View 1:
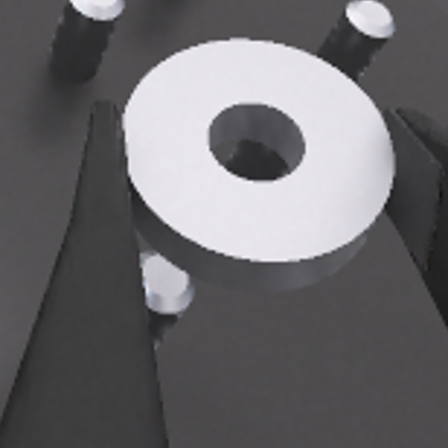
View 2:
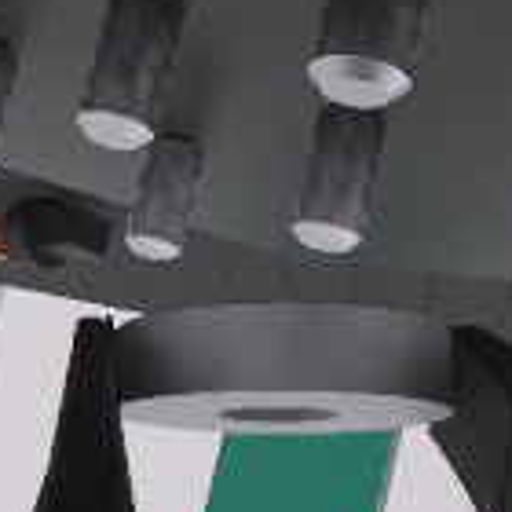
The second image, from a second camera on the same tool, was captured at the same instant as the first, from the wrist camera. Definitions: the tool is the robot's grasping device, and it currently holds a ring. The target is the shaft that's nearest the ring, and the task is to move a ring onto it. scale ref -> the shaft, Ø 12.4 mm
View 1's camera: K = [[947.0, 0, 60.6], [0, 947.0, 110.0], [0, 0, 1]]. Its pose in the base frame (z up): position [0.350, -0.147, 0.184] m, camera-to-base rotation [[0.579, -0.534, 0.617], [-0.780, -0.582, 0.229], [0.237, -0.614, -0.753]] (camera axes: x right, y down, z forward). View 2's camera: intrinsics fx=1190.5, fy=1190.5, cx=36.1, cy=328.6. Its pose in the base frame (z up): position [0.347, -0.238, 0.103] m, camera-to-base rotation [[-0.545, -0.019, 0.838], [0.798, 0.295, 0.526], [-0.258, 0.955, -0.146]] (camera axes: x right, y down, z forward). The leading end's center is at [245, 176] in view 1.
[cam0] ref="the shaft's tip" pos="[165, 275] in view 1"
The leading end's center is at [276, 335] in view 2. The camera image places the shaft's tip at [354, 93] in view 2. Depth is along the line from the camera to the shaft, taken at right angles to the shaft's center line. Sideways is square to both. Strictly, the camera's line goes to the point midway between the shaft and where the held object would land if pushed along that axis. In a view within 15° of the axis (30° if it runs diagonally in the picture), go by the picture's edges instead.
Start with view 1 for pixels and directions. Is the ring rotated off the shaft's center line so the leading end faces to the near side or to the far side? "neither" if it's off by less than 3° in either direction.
Far side
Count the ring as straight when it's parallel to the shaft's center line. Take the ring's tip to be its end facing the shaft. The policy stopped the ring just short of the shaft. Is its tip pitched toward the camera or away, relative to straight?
Its tip is pitched away from the camera.
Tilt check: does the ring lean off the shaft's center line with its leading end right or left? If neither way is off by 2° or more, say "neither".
Right
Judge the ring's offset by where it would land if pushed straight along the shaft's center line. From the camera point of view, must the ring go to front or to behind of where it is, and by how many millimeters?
To front, 1.4 mm
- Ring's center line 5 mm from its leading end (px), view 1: [251, 158]
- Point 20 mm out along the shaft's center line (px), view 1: [204, 215]
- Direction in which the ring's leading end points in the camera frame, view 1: [0.00, 0.60, 0.80]
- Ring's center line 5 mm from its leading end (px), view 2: [276, 377]
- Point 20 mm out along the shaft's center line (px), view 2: [317, 248]
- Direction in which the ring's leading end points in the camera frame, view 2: [0.03, -0.98, 0.19]
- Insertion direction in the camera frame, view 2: [0.26, -0.96, 0.15]
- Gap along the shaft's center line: 31.4 mm
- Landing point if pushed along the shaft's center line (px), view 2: [335, 89]
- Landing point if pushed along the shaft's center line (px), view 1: [177, 276]
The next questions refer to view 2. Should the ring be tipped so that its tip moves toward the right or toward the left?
Its tip should move toward the right.
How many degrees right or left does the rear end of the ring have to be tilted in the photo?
14° left.
